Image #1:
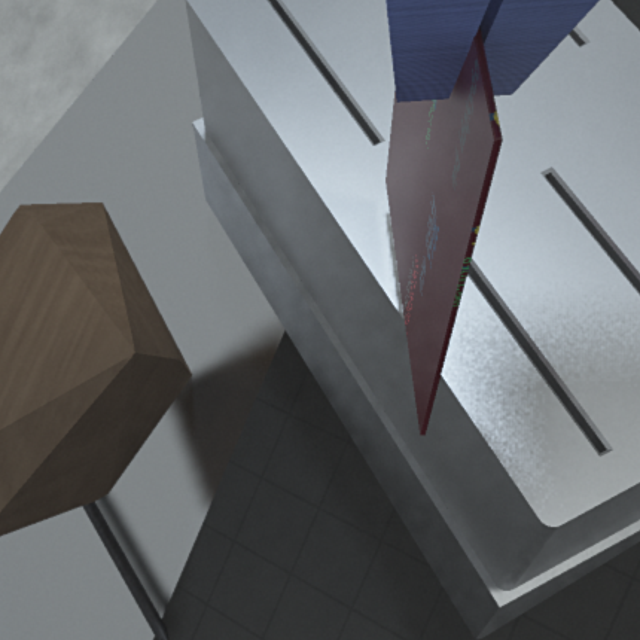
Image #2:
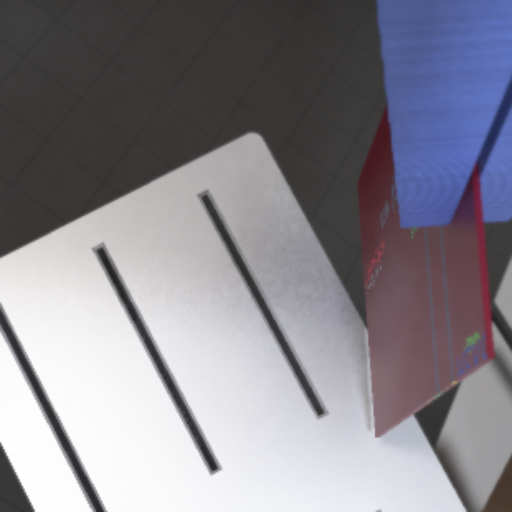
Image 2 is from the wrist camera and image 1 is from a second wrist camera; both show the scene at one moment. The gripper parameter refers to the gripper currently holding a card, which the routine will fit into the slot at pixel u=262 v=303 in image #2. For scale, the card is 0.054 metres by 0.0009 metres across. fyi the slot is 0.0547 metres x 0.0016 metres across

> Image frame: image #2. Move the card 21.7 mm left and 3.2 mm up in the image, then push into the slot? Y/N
No. Roll the card 24° counterclockwise, as seen from its rear end. Then make that move, and guide it straight in.
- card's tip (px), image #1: [404, 301]
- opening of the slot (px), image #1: [517, 331]
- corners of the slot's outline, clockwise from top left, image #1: [438, 230], [445, 226], [605, 444], [598, 448]
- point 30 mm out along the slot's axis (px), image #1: [548, 250]
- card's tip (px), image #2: [368, 309]
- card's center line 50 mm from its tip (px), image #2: [415, 232]
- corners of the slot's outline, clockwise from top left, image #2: [202, 199], [208, 195], [323, 409], [317, 412]
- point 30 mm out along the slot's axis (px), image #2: [268, 263]
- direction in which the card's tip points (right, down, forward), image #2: [0.00, 0.10, 1.00]
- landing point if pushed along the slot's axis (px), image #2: [362, 317]
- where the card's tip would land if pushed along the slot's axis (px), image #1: [401, 319]
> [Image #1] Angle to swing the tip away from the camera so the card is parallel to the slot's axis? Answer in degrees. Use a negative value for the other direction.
0
